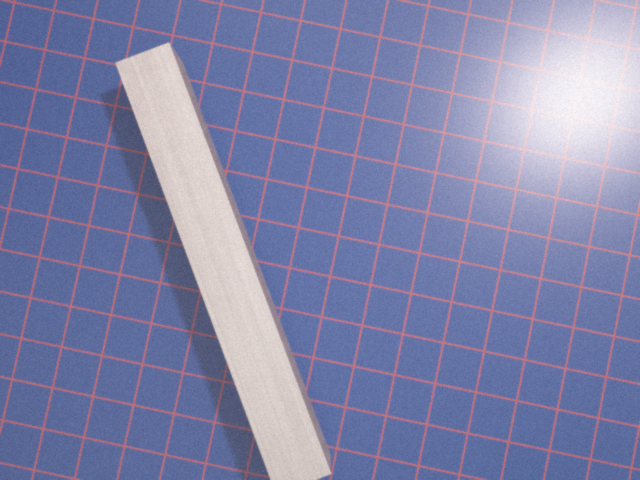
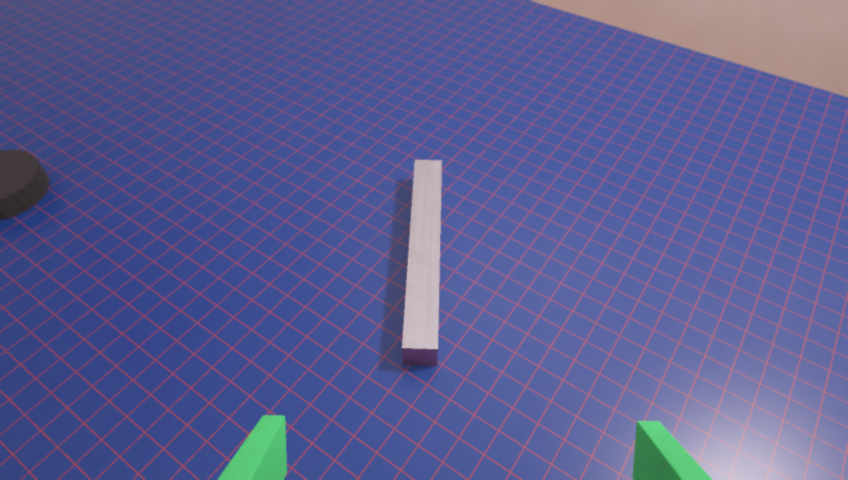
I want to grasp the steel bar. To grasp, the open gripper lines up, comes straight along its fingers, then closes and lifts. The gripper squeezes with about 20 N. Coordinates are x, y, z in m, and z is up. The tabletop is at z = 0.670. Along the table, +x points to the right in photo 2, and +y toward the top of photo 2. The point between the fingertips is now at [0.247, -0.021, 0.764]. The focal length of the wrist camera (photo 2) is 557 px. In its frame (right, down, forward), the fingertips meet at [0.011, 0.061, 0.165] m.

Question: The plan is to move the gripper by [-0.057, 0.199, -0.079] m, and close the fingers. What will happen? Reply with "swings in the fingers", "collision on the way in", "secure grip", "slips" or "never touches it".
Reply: collision on the way in

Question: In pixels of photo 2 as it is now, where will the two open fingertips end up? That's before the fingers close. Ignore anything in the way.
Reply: [270, 180] and [432, 182]

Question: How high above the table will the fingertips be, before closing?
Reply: 0.015 m
